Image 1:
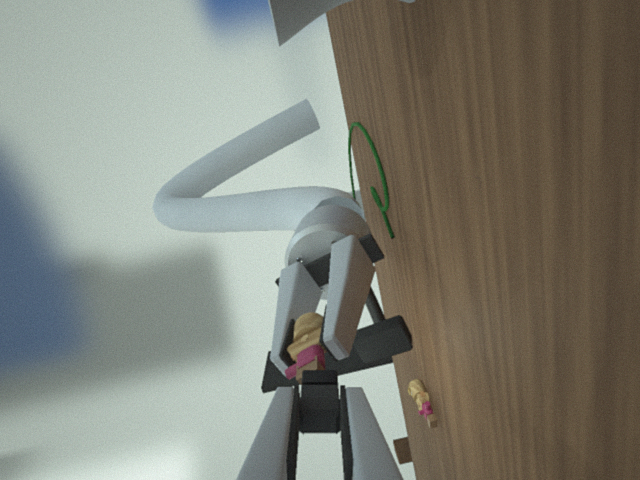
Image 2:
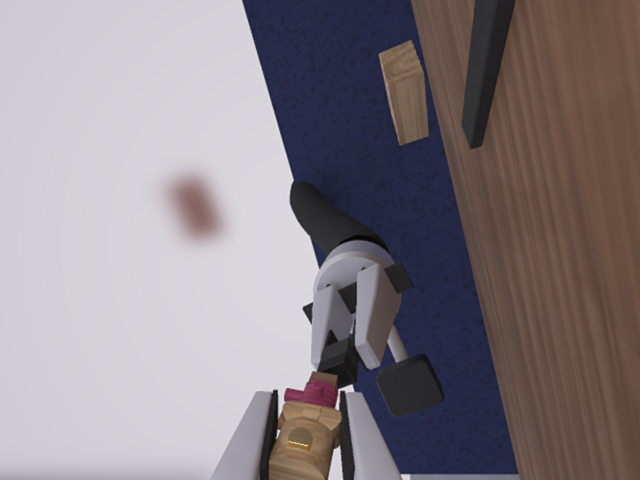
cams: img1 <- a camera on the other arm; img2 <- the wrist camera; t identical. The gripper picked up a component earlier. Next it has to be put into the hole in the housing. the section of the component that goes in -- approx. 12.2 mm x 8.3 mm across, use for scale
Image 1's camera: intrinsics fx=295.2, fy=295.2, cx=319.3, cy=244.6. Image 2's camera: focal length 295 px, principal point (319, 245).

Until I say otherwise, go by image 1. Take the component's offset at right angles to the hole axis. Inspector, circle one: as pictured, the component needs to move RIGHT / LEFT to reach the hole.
Right

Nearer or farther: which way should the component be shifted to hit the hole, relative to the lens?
Nearer

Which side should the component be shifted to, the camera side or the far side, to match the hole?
The camera side, 2.9 mm.

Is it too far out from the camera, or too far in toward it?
Too far out from the camera, 2.9 mm.

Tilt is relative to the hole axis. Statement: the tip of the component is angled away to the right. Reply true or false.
true
